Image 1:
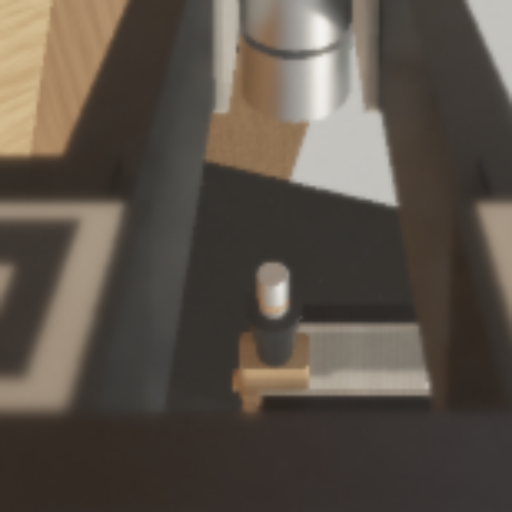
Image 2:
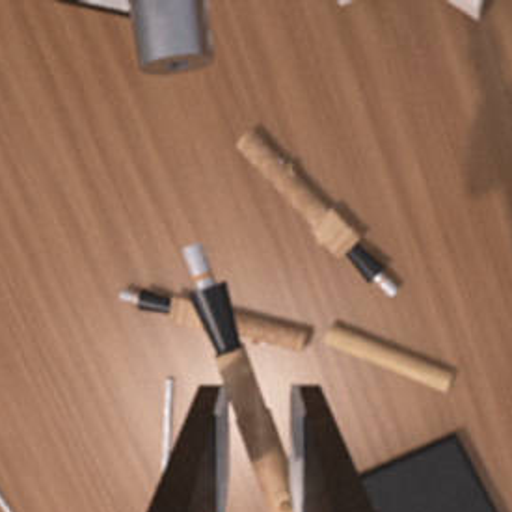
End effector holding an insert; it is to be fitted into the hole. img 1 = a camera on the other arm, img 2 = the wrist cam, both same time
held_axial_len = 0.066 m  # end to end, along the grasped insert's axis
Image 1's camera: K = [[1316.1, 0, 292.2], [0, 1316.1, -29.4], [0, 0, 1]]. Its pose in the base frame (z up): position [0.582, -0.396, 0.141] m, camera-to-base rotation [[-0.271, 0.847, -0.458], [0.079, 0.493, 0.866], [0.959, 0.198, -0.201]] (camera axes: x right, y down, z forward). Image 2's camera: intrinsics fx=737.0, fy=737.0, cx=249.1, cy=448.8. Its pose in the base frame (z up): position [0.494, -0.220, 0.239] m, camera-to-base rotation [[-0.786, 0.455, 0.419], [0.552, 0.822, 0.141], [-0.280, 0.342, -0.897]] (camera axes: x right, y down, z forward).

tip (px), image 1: (272, 274)
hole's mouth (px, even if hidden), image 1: (295, 86)
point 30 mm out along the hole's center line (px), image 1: (295, 272)
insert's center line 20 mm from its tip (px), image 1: (274, 352)
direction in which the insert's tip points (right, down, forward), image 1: [0.00, -0.69, -0.72]
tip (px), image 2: (191, 245)
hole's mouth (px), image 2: (176, 65)
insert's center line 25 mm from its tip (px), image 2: (239, 378)
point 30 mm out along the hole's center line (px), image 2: (204, 255)
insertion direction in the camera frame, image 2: [-0.13, -0.95, -0.27]
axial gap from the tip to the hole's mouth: 28 mm
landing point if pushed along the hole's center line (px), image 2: (165, 71)
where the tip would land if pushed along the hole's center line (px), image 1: (270, 98)

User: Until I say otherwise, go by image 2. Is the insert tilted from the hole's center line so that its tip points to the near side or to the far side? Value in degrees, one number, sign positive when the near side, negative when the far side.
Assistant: -1

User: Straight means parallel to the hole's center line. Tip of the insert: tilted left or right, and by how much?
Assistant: Left by 12°

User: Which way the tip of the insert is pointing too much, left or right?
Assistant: It points too much to the left.

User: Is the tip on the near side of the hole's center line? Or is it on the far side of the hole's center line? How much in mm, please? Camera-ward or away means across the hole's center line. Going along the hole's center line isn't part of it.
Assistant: far side, 3 mm

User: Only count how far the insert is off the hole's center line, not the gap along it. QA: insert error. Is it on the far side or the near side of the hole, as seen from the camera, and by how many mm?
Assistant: Far side, 3 mm
